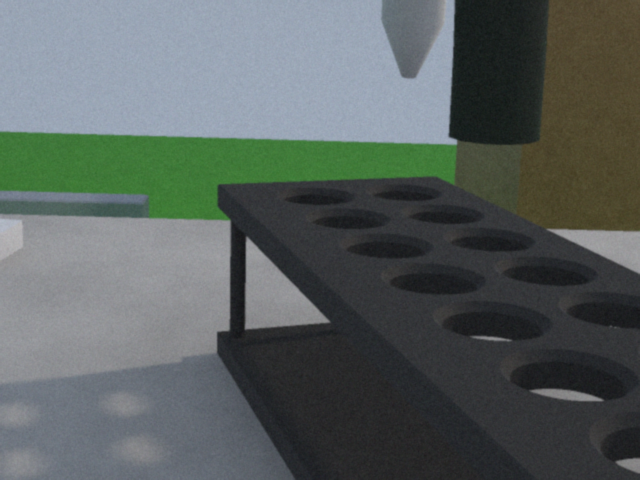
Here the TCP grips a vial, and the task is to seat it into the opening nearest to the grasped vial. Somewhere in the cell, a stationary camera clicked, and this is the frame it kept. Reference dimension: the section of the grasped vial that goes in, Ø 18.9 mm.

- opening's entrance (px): [404, 192]
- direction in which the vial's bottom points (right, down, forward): [-0.03, 0.89, 0.45]

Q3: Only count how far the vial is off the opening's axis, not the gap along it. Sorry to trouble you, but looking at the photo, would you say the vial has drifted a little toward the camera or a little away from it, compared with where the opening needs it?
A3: away

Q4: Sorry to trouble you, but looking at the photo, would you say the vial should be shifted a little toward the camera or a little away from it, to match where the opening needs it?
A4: toward
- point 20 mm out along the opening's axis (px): [407, 128]
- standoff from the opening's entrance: 35 mm
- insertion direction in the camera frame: [-0.03, 0.97, 0.26]

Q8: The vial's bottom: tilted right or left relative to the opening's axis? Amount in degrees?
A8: 1° left
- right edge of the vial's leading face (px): [416, 76]
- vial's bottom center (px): [408, 76]
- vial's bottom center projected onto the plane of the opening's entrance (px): [402, 189]

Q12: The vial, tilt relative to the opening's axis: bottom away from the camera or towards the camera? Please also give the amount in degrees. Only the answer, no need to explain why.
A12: 11° away

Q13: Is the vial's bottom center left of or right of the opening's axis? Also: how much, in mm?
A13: 0 mm

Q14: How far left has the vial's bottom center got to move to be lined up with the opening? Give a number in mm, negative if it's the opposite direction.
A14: 0
